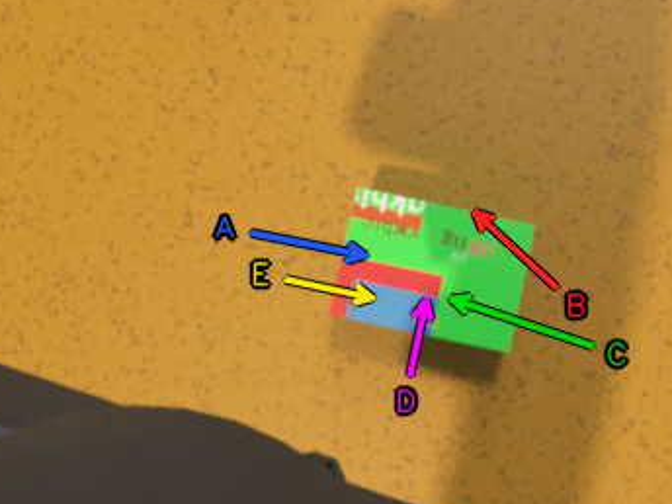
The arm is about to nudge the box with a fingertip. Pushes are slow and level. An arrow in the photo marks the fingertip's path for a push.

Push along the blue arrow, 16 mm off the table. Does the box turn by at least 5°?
No
